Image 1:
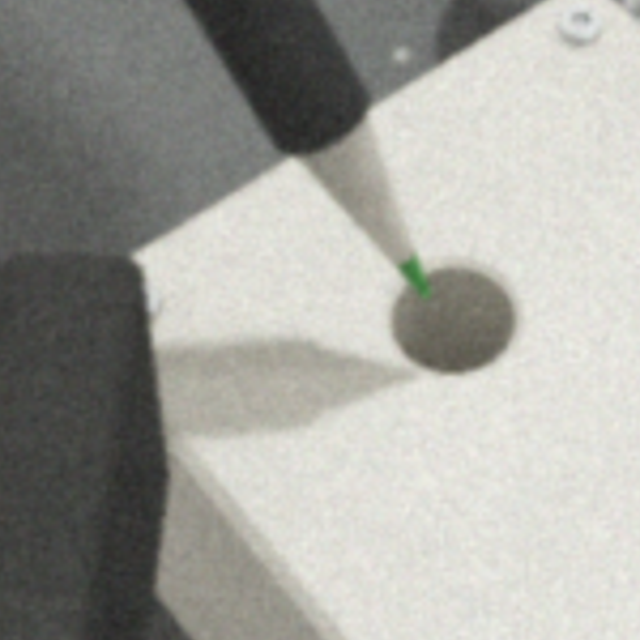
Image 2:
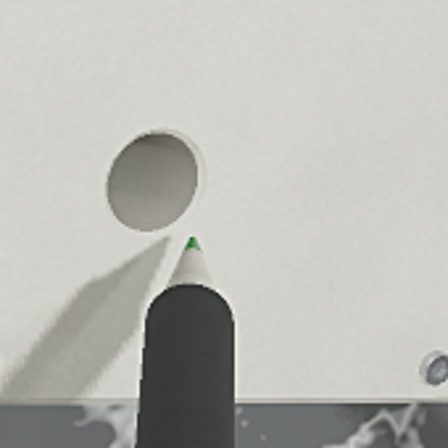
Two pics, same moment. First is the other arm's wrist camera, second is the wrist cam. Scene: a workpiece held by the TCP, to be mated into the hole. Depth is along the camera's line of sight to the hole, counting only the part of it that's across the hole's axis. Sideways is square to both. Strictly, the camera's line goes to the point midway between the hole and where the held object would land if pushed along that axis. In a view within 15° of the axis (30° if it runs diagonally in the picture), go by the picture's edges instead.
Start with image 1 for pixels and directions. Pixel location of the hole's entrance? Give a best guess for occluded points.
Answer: (452,316)

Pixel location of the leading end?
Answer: (426,295)

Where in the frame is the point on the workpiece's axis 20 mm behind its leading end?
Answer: (325,125)

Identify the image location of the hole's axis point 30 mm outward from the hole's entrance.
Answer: (450,121)

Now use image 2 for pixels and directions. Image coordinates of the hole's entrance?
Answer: (156,184)

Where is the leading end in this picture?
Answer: (192,240)

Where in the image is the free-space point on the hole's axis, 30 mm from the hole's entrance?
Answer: (292,276)

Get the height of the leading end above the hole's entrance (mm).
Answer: 8.4 mm

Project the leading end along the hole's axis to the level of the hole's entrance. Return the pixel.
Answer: (157,215)

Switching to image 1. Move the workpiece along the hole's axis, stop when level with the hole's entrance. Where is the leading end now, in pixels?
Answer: (428,344)

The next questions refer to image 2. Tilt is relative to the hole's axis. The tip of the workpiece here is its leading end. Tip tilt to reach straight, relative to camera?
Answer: 22° toward the camera.

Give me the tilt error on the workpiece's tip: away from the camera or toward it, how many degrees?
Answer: Away from the camera, 22°

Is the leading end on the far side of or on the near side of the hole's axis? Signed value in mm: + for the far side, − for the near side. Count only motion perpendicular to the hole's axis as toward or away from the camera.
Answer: 2.4

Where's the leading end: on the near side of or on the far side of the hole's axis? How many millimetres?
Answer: Far side, 2.4 mm

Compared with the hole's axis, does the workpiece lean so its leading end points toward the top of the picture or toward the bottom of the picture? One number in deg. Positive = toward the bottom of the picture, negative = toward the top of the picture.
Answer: -20

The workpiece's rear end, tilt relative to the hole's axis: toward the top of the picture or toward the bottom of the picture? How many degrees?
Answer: Down, 20°

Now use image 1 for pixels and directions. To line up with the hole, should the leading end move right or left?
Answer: Right
